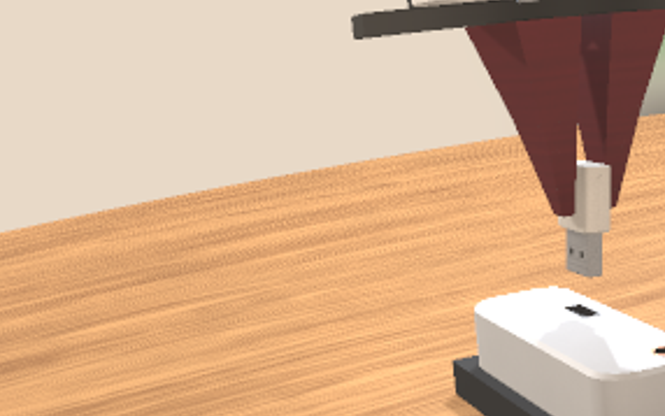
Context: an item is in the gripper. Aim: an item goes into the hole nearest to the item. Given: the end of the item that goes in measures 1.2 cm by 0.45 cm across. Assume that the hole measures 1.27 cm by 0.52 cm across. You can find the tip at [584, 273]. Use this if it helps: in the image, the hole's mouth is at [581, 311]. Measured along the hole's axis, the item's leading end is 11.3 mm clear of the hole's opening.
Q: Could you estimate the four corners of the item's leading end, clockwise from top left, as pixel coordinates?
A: [566, 270], [580, 268], [602, 276], [587, 277]

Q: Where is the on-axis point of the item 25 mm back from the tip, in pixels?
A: [583, 180]

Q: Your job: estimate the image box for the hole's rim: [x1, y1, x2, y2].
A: [563, 304, 601, 317]

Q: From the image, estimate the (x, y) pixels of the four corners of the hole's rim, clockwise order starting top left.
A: [563, 308], [579, 304], [601, 314], [583, 317]

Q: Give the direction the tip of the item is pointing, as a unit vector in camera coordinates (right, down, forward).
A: [0.00, 0.96, 0.28]

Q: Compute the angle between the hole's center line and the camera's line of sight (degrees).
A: 74.2 degrees

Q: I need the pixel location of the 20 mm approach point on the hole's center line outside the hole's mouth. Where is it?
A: [576, 239]

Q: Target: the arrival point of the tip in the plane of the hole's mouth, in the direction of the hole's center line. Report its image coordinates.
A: [587, 313]

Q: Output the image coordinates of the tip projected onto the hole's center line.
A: [578, 270]

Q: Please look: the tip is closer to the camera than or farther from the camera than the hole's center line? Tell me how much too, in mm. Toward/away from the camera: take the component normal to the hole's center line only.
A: Hard to tell from this view: probably between 9.0 mm closer and 2.0 mm farther. I'd look again from closer, or from another side.

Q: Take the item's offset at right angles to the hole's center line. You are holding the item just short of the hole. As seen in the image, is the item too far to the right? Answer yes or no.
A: Yes

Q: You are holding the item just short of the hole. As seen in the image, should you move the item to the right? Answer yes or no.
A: No

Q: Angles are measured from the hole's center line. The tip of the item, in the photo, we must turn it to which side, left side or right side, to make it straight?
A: right

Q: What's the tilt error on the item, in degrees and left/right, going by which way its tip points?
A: 4.2° left

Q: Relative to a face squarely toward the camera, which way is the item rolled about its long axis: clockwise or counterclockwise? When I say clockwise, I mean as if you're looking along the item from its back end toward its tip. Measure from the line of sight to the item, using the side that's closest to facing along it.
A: counterclockwise
